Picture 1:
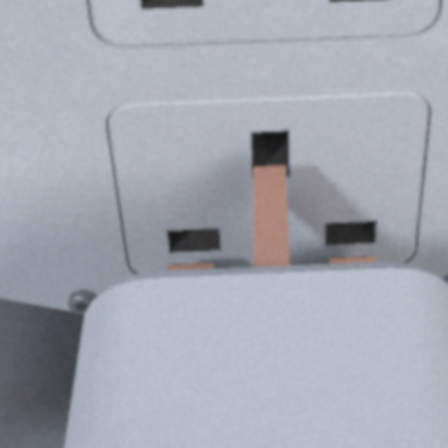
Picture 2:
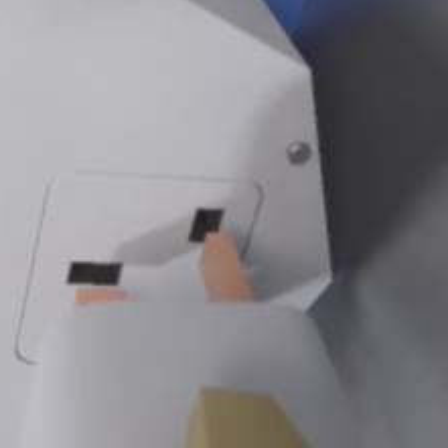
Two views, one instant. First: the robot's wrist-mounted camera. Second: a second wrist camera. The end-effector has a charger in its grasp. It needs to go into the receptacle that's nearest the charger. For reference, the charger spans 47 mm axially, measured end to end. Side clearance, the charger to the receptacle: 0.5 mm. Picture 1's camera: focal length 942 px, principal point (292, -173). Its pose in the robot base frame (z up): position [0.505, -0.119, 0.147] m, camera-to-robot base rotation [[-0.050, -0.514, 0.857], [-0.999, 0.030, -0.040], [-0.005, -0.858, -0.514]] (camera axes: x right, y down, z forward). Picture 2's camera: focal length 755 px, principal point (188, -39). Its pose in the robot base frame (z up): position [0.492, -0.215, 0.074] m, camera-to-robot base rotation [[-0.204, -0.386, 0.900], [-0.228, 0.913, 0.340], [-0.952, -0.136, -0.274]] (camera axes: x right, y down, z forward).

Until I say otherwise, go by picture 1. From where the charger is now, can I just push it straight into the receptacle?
Yes. It's lined up and straight, so slide it straight in.
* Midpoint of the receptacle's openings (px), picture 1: (271, 192)
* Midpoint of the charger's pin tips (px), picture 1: (271, 222)
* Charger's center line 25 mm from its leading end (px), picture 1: (276, 422)
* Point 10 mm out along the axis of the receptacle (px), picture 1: (273, 259)
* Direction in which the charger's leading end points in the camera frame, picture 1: [-0.04, -0.51, 0.86]
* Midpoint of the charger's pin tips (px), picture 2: (143, 295)
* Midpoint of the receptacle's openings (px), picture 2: (138, 274)
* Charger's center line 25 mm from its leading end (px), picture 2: (170, 441)
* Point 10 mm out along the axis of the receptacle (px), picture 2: (147, 322)
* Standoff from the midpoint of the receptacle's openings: 4.4 mm
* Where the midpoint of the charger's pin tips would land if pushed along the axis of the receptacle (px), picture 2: (139, 275)
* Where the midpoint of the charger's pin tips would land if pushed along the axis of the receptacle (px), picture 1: (270, 193)
